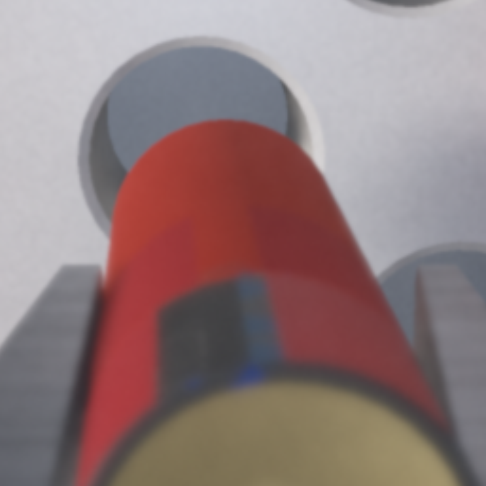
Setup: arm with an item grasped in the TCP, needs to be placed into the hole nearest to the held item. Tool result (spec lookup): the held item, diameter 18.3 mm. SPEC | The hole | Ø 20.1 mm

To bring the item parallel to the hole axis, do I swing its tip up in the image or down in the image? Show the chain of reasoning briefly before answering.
Tip at (224, 229)
50 mm back along its center line: (262, 445)
If it were straight, that would be at (249, 394)
The difference has a component of 51.3 px down in the image
At about 18.91 px/mm, that's 51.3 / 18.91 = 2.7 mm
Its back end leans asin(2.7 / 50) = 3° that way, so its tip points up in the image
Answer: Down

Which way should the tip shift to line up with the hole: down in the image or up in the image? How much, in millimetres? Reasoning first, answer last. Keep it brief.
Tip at (224, 229), hole at (201, 159)
Gap along the axis ≈ 13.3 mm
Pushed straight in, it lands at (221, 203)
Its miss has a component of 44.5 px down in the image
Scale that way ≈ 11.1 px/mm
Offset = 44.5 / 11.1 = 4.0 mm
Answer: Up, 4.0 mm

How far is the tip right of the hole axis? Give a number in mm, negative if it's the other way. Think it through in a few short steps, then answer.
Tip at (224, 229), hole at (201, 159)
Gap along the axis ≈ 13.3 mm
Pushed straight in, it lands at (221, 203)
Its miss has a component of 19.3 px right
Scale that way ≈ 11.21 px/mm
Offset = 19.3 / 11.21 = 1.7 mm
Answer: 1.7
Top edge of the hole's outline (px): (201, 46)
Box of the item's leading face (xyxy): [112, 118, 336, 337]
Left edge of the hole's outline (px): (88, 160)
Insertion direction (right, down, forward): [-0.05, -0.12, 0.99]
